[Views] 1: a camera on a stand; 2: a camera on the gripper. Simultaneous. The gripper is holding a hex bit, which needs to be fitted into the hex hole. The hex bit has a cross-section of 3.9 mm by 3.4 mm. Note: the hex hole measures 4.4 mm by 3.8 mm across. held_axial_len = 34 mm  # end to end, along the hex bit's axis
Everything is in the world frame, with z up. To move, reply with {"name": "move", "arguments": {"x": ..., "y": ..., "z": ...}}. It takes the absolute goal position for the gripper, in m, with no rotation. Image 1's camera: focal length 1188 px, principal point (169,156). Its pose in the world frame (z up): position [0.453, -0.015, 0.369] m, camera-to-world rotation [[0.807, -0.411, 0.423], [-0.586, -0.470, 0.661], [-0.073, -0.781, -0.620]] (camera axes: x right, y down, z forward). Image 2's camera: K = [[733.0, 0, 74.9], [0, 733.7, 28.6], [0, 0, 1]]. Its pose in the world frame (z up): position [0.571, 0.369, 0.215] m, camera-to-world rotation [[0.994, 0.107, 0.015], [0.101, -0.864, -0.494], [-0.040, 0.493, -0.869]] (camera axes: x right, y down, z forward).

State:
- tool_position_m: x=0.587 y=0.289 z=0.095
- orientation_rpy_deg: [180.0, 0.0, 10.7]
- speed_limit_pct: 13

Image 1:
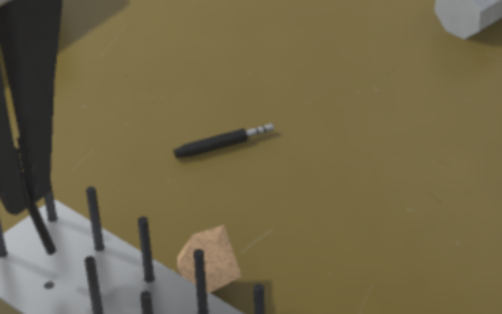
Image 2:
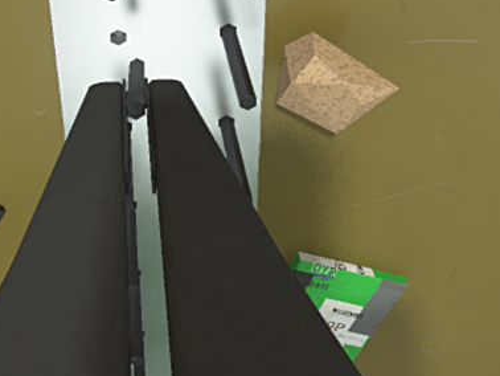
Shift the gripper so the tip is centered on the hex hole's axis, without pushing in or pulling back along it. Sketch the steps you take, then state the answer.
Now at x=0.587 y=0.289 z=0.095
Move by x=-0.004 y=-0.001 z=0.000
x: 0.587 - 0.004 = 0.583
y: 0.289 - 0.001 = 0.288
z: 0.095 + 0.000 = 0.095
Final answer: {"name": "move", "arguments": {"x": 0.583, "y": 0.288, "z": 0.095}}
